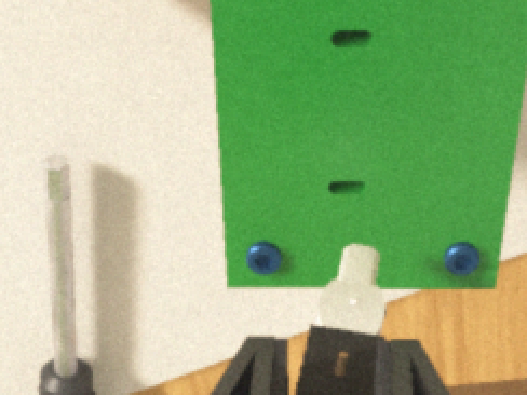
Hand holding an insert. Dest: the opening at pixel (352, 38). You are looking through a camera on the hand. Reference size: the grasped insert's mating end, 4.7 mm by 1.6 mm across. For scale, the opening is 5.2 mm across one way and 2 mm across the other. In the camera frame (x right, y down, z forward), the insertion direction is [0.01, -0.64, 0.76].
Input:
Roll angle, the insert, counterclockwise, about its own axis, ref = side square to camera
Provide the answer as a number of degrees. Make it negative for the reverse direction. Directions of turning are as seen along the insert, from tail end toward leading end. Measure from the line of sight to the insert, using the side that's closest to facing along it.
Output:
1

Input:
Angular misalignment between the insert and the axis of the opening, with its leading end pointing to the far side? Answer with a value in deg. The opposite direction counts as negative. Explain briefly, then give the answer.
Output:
If it were straight, the insert would be seen about 32° from end-on
It's seen about 28° from end-on
Its tail end leans 32 - 28 = 4° to the near side, so its leading end points to the far side
So: 4

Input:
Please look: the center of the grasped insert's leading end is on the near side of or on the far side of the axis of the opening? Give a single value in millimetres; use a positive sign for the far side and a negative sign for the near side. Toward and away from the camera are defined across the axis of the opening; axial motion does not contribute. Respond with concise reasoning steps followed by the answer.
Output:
Leading end at [362, 249], opening at [352, 38]
Gap along the axis ≈ 7.7 mm
Pushed straight in, it lands at [360, 219]
Its miss has a component of 180.0 px to the far side
Scale that way ≈ 7.19 px/mm
Offset = 180.0 / 7.19 = 25.0 mm
So: 25.0

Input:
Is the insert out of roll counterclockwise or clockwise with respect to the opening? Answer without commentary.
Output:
clockwise

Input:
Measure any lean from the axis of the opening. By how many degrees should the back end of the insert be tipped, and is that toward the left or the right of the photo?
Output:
7°, toward the right.
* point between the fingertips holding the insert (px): [331, 394]
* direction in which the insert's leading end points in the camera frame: [0.13, -0.59, 0.80]
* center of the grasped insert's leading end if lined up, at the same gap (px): [354, 63]
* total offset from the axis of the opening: 25.1 mm
